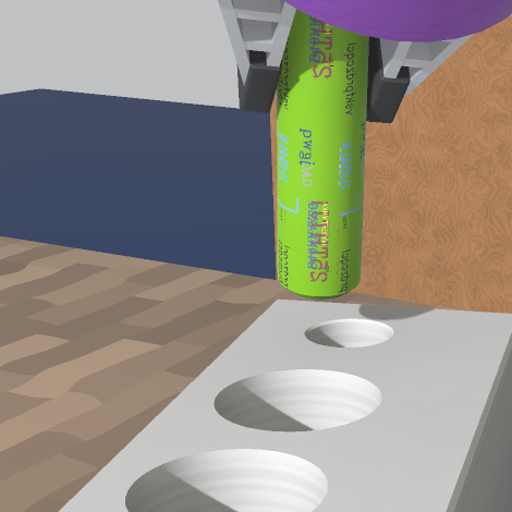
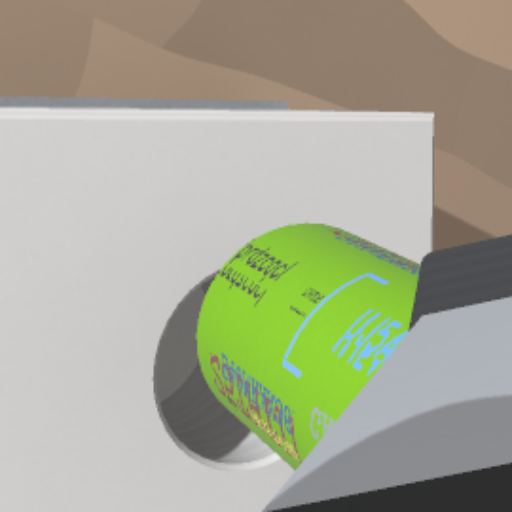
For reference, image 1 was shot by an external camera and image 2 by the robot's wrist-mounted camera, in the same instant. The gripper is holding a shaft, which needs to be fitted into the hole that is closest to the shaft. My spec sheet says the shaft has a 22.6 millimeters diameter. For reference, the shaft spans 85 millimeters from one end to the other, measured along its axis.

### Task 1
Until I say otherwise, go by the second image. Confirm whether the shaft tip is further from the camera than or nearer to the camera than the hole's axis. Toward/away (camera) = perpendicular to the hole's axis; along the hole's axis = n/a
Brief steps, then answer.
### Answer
The second image: leading end at (294, 322), hole at (252, 365)
The first image: leading end at (319, 283), hole at (349, 332)
Let g be the gap along the axis, d the offset away from the second image's camera, and s the offset downward in the second image
s ≈ -5.8 mm
In the second image it looks 2.8 mm out along the axis: 0.52 g + 0.85 d + 0.03 s = 2.8
In the first image it looks 13.8 mm out along the axis: 0.95 g + 0.27 d - 0.18 s = 13.8
Solving: g = 15.0 mm, d = -5.7 mm
Answer: nearer

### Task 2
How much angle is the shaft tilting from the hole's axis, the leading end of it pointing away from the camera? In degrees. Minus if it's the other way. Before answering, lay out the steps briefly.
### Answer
If it were straight, the shaft would be seen about 33° from end-on
It's seen about 25° from end-on
Its tail end leans 33 - 25 = 8° nearer to the camera, so its leading end points further from the camera
Answer: 8

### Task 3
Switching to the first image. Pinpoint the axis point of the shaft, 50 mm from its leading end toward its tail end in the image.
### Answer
(321, 110)

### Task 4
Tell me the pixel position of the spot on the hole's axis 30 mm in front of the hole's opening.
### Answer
(347, 229)

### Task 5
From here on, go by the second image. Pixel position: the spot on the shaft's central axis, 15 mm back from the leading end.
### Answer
(348, 358)

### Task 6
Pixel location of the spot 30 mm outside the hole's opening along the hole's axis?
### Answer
(400, 410)

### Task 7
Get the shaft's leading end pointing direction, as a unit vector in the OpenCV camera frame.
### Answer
[-0.52, -0.13, 0.84]

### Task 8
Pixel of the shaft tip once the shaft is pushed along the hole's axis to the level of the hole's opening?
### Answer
(225, 306)

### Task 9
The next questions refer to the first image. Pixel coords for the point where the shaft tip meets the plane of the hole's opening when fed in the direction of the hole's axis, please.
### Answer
(320, 335)

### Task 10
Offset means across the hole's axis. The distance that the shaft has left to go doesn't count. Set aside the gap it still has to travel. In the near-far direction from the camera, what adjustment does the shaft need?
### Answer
Move it farther from the camera.

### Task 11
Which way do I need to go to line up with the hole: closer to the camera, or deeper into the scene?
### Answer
Deeper into the scene.
